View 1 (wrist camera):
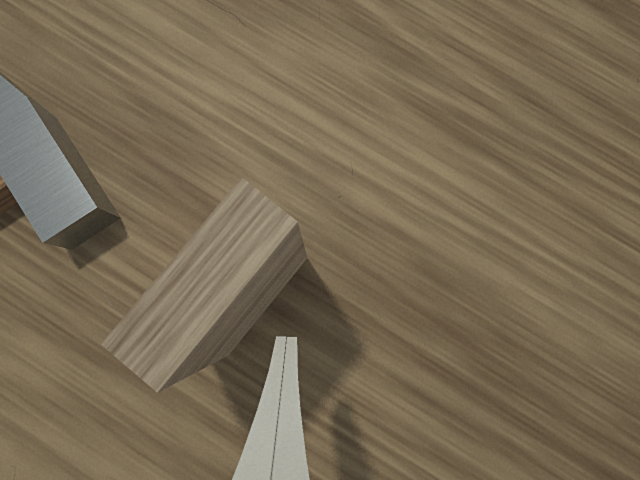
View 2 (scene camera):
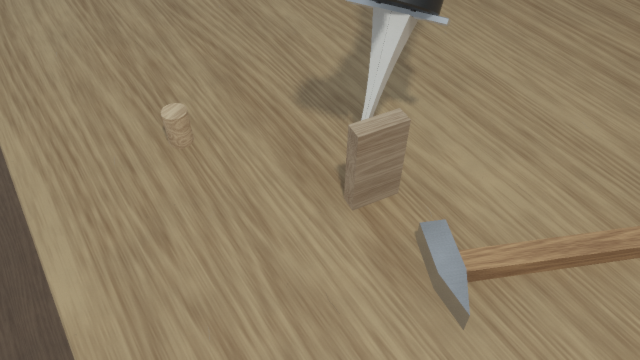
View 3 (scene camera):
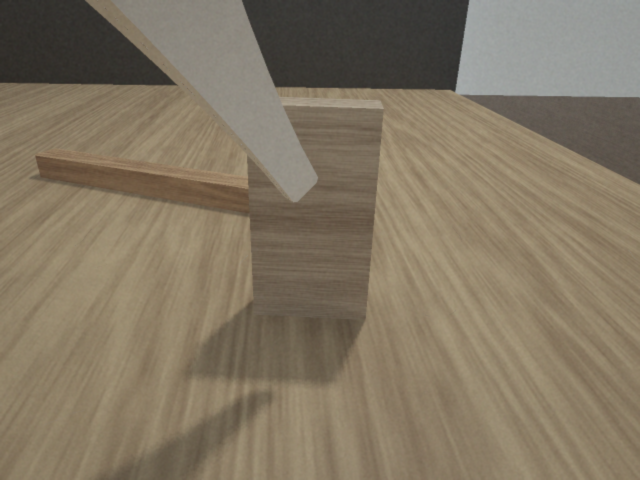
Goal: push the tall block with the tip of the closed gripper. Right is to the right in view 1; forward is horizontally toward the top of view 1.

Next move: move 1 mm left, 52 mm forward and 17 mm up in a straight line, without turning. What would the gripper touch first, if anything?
The tall block
